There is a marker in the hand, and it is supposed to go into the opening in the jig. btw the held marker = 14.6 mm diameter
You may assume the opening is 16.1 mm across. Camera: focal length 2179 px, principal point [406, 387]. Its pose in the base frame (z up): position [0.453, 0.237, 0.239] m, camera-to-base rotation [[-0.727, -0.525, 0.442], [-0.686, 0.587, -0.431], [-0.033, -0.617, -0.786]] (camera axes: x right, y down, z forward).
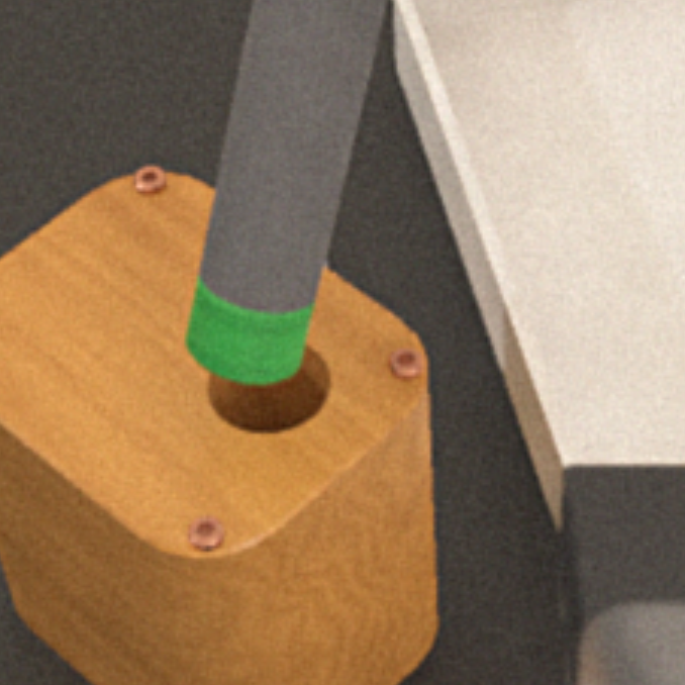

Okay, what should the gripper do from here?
Tilt the marker's back end 17.5 degrees left and 18.1 degrees to the near side, pivoting on its lower end. Shift the marker 2.9 mm right and 3.5 mm to the far side. Then slide it straight in.
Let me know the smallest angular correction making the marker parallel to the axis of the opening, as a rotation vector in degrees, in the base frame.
[-25, -3, 0]
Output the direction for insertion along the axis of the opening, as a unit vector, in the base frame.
[0.00, 0.00, -1.00]
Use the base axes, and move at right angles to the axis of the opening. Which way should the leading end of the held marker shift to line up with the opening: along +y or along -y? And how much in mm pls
4.4 mm -y
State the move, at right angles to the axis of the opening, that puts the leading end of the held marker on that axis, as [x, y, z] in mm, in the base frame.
[0.9, -4.4, 0.0]
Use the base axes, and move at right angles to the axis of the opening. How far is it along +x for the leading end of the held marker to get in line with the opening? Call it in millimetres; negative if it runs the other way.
0.9
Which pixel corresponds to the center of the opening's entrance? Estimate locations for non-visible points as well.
[269, 384]
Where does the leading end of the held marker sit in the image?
[241, 356]
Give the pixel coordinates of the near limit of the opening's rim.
[276, 433]
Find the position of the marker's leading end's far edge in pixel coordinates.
[233, 329]
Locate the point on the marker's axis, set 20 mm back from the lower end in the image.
[272, 216]
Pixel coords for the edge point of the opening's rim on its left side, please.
[207, 392]
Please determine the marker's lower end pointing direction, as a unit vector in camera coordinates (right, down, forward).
[-0.22, 0.83, 0.51]
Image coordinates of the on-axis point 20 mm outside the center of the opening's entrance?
[255, 282]
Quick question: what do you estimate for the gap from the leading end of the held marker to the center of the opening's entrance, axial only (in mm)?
10.5
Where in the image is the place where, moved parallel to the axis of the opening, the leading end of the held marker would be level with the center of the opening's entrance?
[249, 408]
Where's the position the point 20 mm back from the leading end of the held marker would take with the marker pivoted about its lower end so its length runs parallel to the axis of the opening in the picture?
[225, 249]
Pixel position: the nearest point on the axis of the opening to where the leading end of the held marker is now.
[262, 332]
